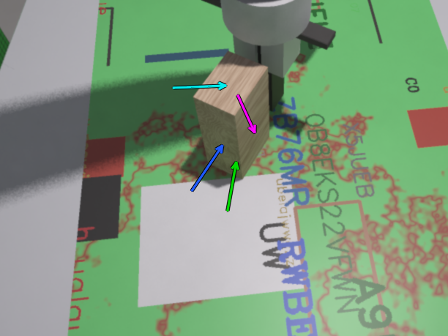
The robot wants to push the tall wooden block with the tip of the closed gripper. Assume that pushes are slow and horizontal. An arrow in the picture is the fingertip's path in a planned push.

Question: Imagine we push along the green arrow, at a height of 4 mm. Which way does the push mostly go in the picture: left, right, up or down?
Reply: up

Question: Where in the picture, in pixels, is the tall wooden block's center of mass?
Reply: (235, 119)

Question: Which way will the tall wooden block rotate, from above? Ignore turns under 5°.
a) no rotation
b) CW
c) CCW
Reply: a
